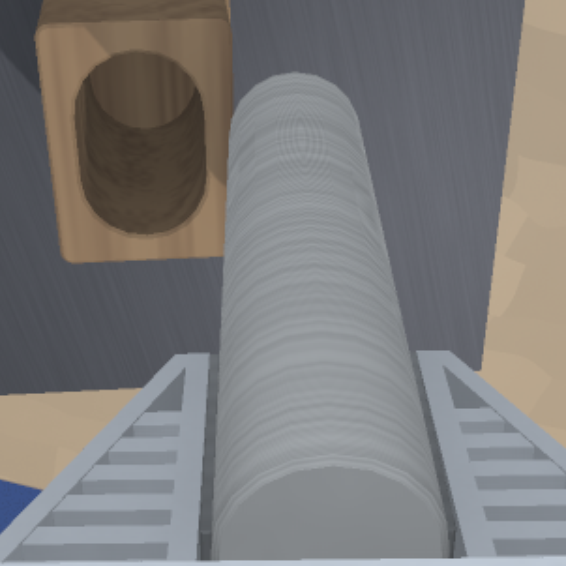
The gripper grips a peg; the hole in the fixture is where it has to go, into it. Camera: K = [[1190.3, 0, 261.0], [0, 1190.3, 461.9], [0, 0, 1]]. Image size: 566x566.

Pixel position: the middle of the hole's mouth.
(141, 148)

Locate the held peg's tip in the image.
(294, 167)

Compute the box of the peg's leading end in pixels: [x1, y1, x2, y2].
[233, 76, 355, 251]

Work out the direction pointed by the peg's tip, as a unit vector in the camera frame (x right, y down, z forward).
[-0.01, -0.57, 0.82]

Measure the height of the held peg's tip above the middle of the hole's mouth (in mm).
8.0

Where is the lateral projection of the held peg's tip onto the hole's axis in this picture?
(141, 173)

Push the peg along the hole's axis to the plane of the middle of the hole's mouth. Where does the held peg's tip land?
(287, 143)

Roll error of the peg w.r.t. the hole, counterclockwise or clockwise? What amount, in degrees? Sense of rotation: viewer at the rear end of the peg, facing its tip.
0 deg

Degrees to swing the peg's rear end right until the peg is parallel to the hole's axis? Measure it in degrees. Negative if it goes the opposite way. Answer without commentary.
4

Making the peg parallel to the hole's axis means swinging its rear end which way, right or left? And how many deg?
4 deg right

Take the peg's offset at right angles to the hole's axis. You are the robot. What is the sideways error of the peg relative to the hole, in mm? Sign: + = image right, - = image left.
+18.5 mm

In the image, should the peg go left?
Yes

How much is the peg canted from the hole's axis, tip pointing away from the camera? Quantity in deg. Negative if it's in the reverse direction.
2

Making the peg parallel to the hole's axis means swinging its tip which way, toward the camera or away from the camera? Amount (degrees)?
2 deg toward
